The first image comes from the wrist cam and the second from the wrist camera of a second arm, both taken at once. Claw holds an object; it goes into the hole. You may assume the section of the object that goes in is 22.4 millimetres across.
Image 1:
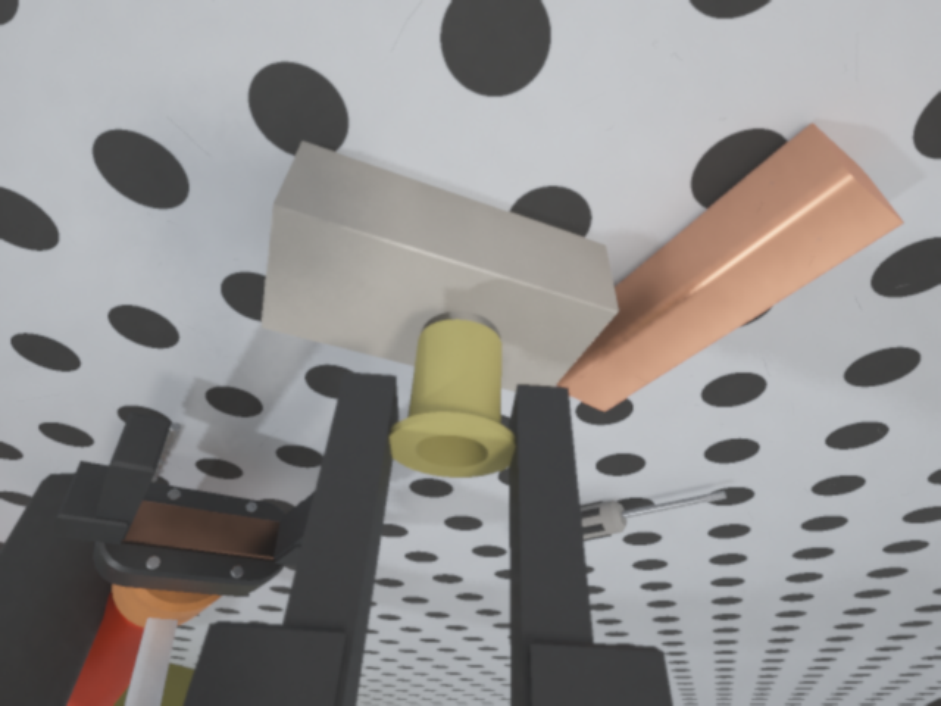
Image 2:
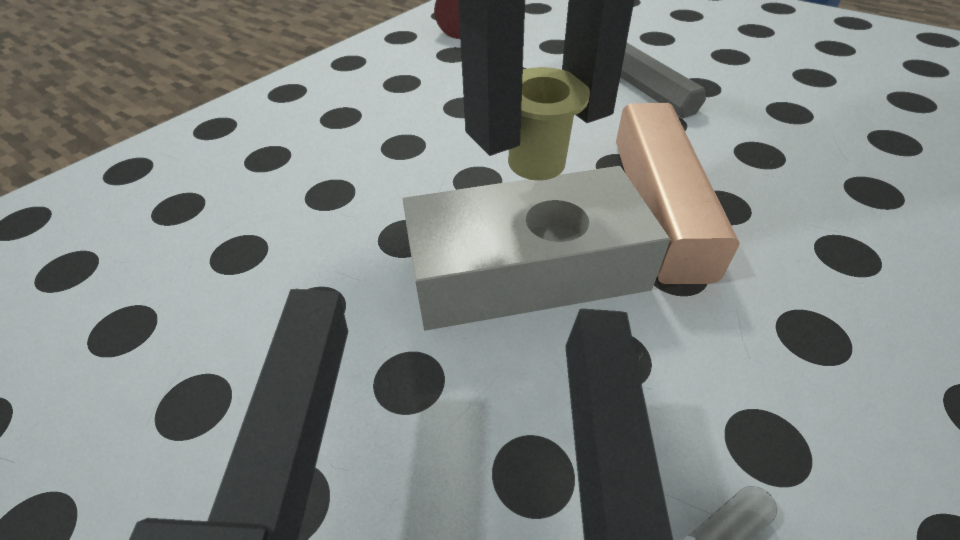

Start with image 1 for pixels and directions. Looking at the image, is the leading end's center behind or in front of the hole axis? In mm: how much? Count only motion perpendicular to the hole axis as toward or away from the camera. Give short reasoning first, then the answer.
Image 1: leading end at (459, 346), hole at (460, 339)
Image 2: leading end at (536, 161), hole at (557, 220)
Let g be the gap along the axis, d the offset away from image 1's camera, and s the offset to the right in image 1
s ≈ 0.0 mm
In image 1 it looks 1.9 mm out along the axis: 0.76 g + 0.65 d = 1.9
In image 2 it looks 21.6 mm out along the axis: 0.76 g - 0.51 d + 0.41 s = 21.6
Solving: g = 17.0 mm, d = -17.0 mm
So: In front, 17.0 mm
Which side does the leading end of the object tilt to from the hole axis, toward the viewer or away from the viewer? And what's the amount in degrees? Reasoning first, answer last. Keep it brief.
If it were straight, the object would be seen about 50° from end-on
It's seen about 54° from end-on
Its back end leans 54 - 50 = 4° away from the viewer, so its leading end points toward the viewer
So: Toward, 4°
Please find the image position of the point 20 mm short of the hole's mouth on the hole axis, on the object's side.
(456, 392)
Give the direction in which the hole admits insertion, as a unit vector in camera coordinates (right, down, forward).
[0.04, -0.77, 0.64]
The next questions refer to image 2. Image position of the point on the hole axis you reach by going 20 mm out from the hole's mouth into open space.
(562, 178)
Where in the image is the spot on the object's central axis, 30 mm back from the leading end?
(544, 90)
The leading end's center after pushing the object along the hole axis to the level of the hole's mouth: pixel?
(534, 196)
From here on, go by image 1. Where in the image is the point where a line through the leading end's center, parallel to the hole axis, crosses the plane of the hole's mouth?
(463, 300)
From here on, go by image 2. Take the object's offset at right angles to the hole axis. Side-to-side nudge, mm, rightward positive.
10.2 mm
